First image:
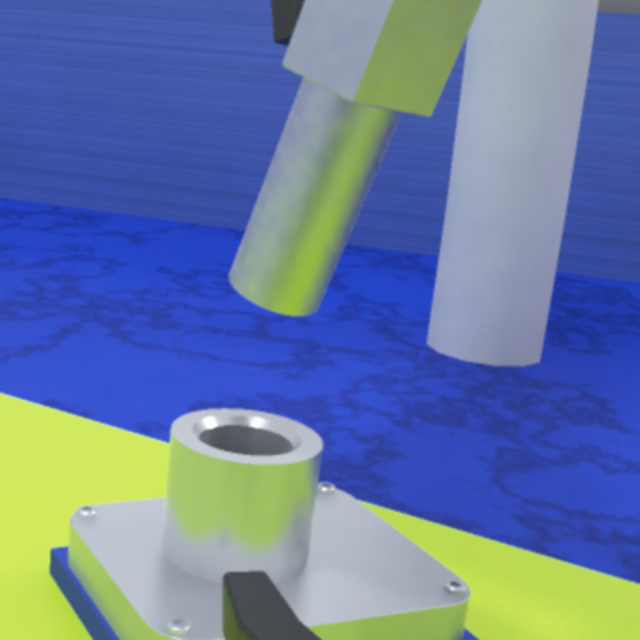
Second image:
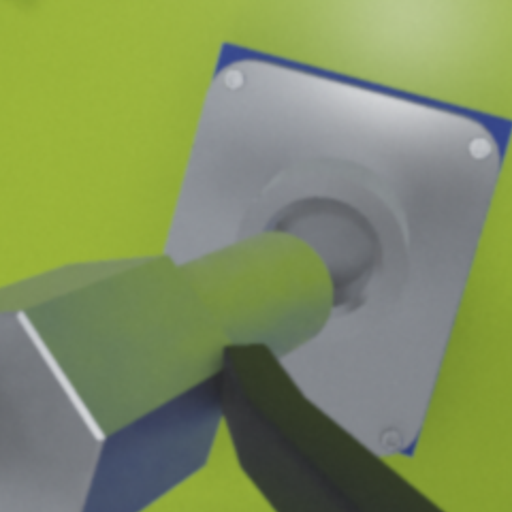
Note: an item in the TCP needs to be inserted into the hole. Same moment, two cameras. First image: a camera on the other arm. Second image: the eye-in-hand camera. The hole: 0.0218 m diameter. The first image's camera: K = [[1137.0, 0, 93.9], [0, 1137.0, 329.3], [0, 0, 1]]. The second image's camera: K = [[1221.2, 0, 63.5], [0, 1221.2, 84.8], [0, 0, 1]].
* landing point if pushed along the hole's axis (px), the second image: (295, 251)
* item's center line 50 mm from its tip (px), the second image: (133, 362)
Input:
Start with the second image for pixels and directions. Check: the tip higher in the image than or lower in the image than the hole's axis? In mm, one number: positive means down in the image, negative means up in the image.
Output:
-1.2
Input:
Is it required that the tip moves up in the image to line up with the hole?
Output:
no
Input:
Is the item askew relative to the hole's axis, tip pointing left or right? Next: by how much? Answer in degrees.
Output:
right, 18.4 degrees
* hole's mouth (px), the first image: (246, 434)
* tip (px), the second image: (277, 289)
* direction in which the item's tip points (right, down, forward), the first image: [-0.26, 0.83, 0.49]
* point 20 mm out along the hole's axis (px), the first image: (255, 352)
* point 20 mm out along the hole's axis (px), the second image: (312, 278)
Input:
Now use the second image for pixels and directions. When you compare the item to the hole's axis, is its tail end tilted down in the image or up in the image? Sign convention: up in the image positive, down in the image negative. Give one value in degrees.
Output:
-1.4
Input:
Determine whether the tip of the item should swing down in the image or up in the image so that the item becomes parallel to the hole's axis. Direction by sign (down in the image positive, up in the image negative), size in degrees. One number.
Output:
1.4
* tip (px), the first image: (274, 290)
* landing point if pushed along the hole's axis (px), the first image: (257, 442)
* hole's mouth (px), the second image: (319, 258)
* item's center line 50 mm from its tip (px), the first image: (360, 76)
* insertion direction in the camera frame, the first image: [-0.06, 0.96, 0.27]
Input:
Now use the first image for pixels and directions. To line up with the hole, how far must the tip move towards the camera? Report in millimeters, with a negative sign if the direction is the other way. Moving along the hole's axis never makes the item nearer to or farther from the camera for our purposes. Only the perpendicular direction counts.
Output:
-4.3
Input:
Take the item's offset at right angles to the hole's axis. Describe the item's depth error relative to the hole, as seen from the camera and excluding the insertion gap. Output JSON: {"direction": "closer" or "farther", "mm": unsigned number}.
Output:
{"direction": "closer", "mm": 4.3}
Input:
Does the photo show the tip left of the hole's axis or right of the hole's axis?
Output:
right
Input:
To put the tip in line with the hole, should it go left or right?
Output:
left
